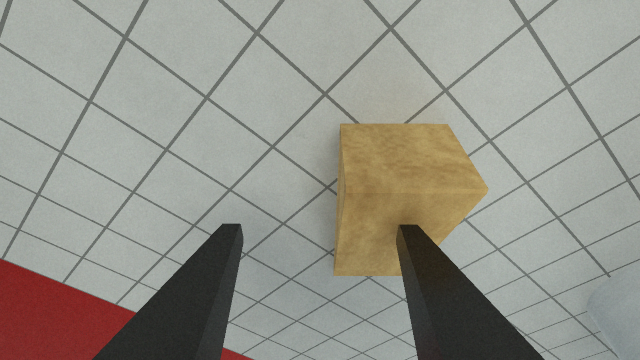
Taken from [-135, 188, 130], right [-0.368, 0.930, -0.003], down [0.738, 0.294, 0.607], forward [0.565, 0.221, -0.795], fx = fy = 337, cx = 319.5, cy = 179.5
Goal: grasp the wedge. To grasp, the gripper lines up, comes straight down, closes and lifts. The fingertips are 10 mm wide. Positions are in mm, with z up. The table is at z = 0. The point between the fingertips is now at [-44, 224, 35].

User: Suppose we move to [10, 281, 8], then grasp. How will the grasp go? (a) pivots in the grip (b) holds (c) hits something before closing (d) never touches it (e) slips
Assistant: d
